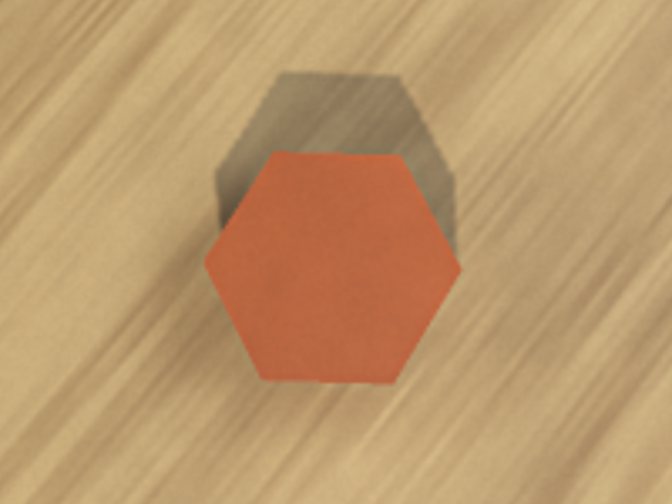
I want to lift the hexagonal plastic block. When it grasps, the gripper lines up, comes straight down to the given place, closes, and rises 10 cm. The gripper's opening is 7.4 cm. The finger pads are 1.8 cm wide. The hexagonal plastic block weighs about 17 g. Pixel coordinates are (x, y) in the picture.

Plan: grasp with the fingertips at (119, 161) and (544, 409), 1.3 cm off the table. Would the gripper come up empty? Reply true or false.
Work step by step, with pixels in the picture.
Way in: clear.
The fingers overlap it by 0.7 cm from their tips.
Width at the pads: 3.2 cm
Once gripped, the pads press on it head-on.
Weight: about 17 g
Center of mass: (336, 267), 0.3 cm horizontally from the middle of where it's gripped
The pads can hold that.
Answer: false
